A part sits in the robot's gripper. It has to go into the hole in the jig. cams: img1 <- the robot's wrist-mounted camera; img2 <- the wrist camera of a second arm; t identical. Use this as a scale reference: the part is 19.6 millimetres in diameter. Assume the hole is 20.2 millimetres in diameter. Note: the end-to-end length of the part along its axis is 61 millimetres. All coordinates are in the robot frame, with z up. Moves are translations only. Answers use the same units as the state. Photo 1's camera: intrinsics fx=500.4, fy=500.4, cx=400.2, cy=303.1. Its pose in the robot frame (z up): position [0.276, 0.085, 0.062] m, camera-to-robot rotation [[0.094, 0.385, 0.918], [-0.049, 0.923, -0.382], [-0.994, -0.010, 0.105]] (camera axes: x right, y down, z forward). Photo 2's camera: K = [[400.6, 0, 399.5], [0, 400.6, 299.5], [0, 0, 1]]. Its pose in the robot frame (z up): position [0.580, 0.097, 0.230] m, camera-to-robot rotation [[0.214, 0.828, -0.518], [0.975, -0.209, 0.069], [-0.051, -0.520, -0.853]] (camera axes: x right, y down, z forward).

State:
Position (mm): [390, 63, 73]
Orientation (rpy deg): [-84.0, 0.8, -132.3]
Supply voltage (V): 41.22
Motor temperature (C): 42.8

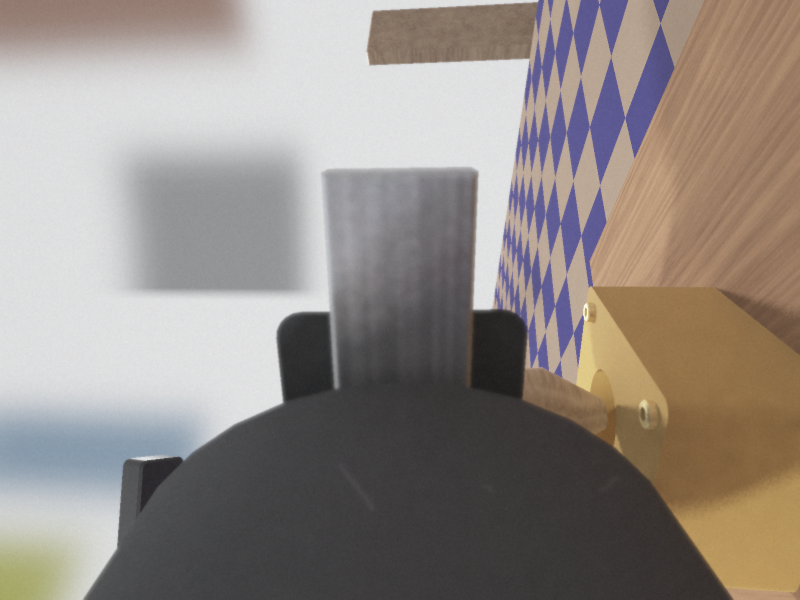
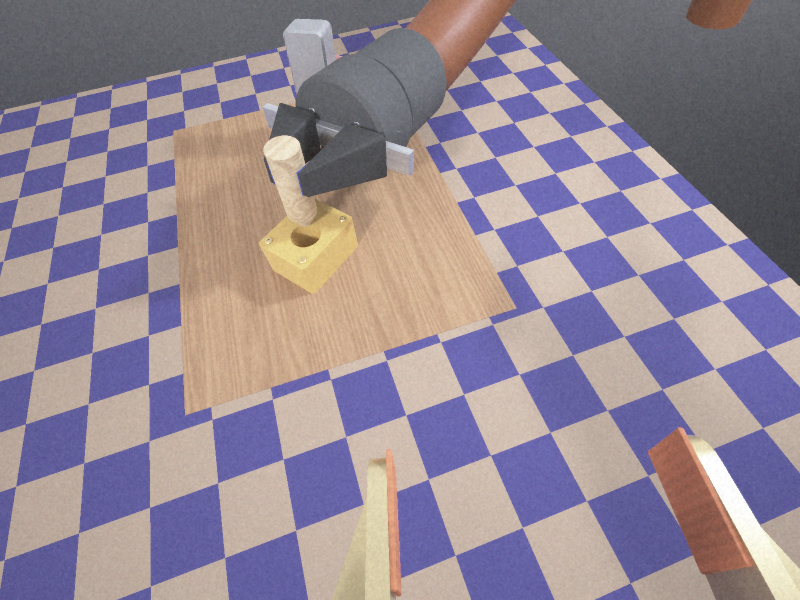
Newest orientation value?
[-84.0, 0.8, -132.3]
